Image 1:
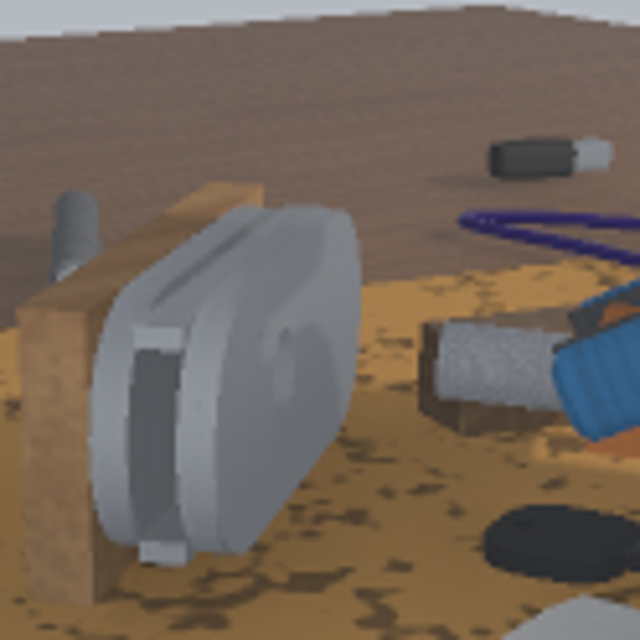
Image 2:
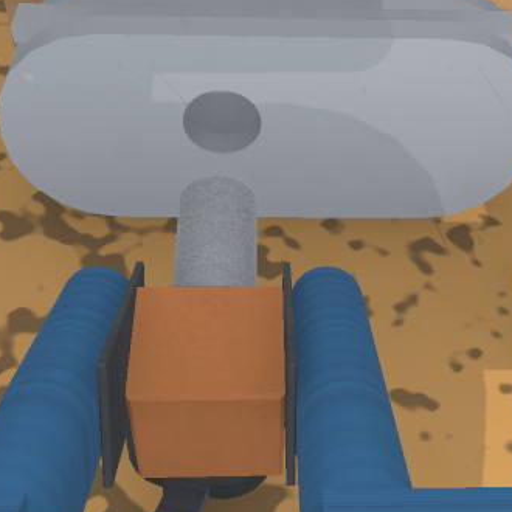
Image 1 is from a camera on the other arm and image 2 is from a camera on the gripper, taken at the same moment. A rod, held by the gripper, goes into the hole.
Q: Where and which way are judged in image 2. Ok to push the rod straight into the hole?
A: No. Swing the rod's back end 3° to the near side, pivoting on its leading end. Shift the rod 3.4 mm to the far side. Then push it straight in.
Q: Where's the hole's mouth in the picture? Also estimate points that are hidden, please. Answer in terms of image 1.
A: (283, 370)
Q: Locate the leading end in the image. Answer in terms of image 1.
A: (442, 358)
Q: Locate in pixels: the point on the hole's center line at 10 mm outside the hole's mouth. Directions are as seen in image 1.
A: (350, 375)
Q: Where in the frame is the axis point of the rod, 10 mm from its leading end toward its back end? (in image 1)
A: (512, 366)
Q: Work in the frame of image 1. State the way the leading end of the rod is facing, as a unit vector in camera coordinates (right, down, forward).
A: [-0.98, -0.12, 0.15]
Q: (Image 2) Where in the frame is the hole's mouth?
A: (222, 122)
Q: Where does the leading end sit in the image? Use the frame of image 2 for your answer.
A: (217, 204)
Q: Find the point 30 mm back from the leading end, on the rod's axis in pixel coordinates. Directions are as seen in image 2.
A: (210, 382)
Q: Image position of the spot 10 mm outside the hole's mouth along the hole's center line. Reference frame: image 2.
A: (219, 162)
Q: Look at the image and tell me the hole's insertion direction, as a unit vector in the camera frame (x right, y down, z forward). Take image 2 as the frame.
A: [-0.04, -0.69, 0.72]
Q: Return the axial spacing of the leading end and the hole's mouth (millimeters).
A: 23.4 mm
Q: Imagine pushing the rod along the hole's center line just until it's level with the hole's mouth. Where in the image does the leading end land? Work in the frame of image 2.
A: (223, 105)
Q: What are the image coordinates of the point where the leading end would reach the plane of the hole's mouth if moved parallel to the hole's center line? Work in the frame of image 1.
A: (284, 347)
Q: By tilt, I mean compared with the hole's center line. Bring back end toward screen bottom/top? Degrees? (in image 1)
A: Toward screen top, 2°
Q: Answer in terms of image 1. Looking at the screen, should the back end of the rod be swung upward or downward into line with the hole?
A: upward
